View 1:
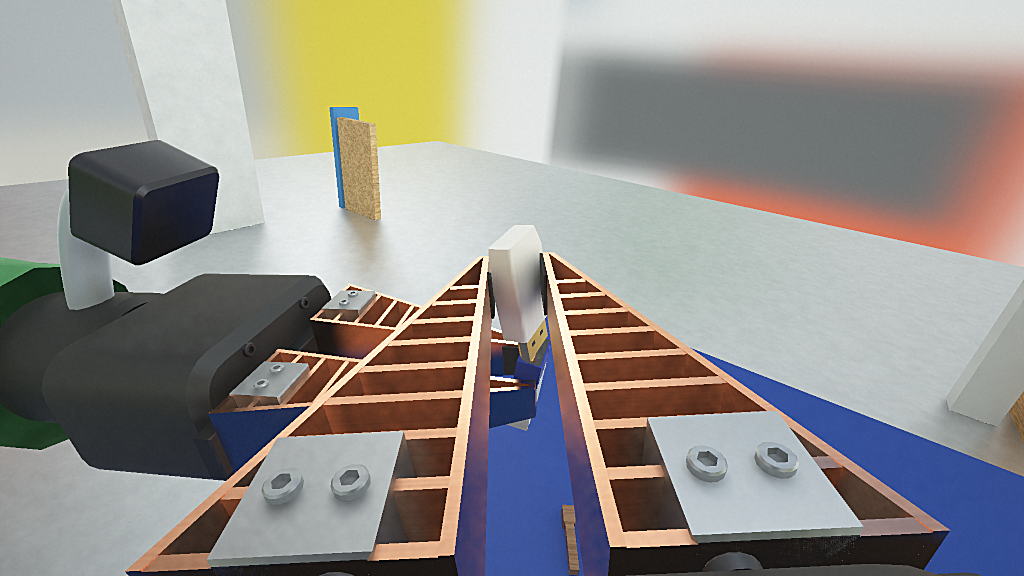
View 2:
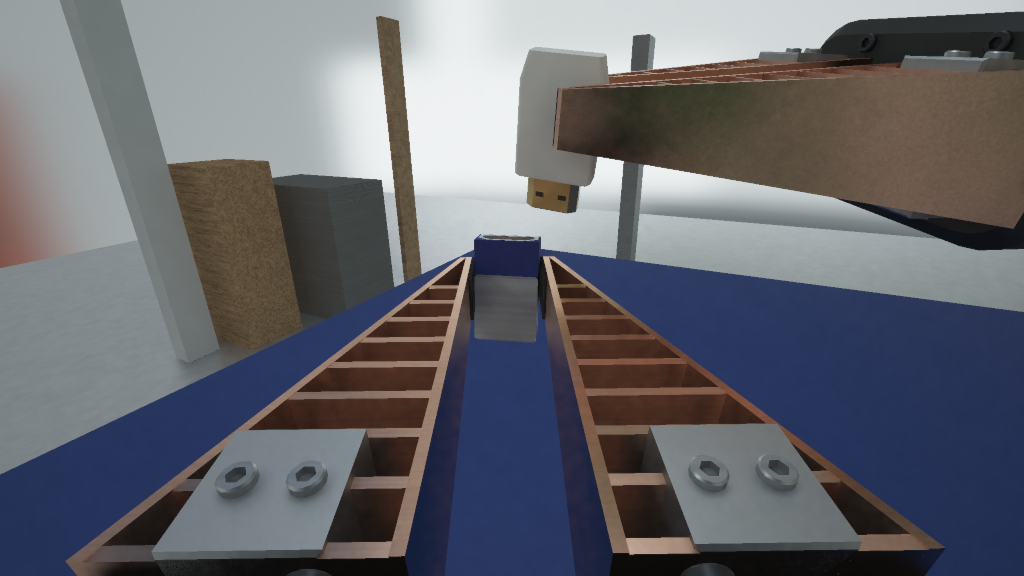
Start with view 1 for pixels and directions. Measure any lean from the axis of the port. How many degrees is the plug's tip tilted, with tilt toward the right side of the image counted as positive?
19°

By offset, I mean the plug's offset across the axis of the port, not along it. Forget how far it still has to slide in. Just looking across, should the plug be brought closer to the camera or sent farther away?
farther away

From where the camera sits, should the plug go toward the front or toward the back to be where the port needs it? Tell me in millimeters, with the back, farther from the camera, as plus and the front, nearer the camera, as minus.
+11.6 mm

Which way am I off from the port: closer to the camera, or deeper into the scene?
Closer to the camera.

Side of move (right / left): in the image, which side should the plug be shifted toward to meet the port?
Right

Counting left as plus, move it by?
-0.8 mm

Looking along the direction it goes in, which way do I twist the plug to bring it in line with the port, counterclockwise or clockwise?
Twist it 11° counterclockwise.

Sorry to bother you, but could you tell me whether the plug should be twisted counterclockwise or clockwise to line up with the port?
Counterclockwise
